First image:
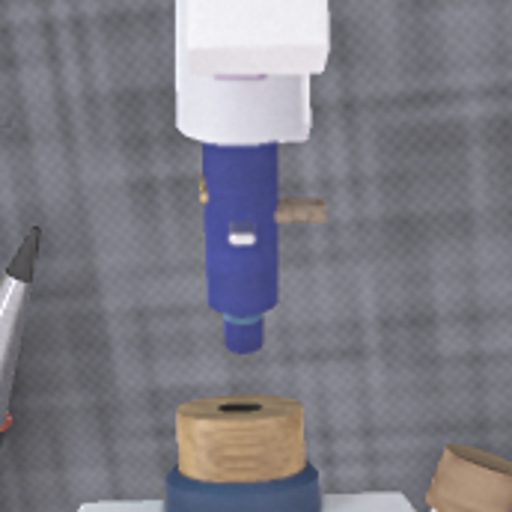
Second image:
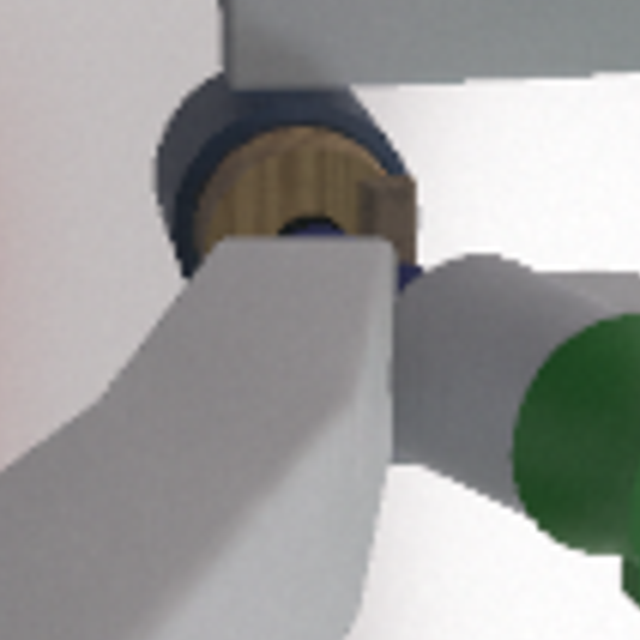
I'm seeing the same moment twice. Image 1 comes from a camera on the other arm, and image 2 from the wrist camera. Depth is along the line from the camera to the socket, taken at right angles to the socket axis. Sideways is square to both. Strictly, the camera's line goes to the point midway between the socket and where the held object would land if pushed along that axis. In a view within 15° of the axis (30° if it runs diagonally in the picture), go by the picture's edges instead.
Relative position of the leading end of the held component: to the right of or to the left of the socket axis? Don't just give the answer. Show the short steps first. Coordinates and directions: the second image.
Tip at (275, 269), socket at (310, 251)
Gap along the axis ≈ 6.3 mm
Pushed straight in, it lands at (263, 244)
Its miss has a component of 39.4 px left
Scale that way ≈ 15.69 px/mm
Offset = 39.4 / 15.69 = 2.5 mm
So: Left
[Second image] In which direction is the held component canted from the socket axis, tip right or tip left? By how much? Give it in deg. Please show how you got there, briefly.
Tip at (275, 269)
30 mm back along its center line: (514, 385)
If it were straight, that would be at (341, 412)
The difference has a component of 169.1 px right
At about 18.98 px/mm, that's 169.1 / 18.98 = 8.9 mm
Its rear end leans asin(8.9 / 30) = 17° that way, so its tip points left
So: 17 deg left
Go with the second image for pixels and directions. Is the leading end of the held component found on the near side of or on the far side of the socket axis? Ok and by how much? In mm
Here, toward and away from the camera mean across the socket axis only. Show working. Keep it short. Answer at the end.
The second image: tip at (275, 269), socket at (310, 251)
The first image: tip at (243, 344), socket at (240, 407)
Let g be the gap along the axis, d the offset away from the second image's camera, and s the offset to the right in the second image
s ≈ -2.5 mm
In the second image it looks 0.0 mm out along the axis: 0.28 g + 0.96 d + 0.02 s = 0.0
In the first image it looks 6.8 mm out along the axis: 0.98 g - 0.08 d - 0.19 s = 6.8
Solving: g = 6.3 mm, d = -1.8 mm
So: 1.8 mm to the near side
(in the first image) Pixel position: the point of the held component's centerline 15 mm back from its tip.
(241, 216)
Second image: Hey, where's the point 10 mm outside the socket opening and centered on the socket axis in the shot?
(331, 290)
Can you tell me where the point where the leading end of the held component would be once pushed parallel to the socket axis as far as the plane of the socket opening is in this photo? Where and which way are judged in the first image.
(245, 401)
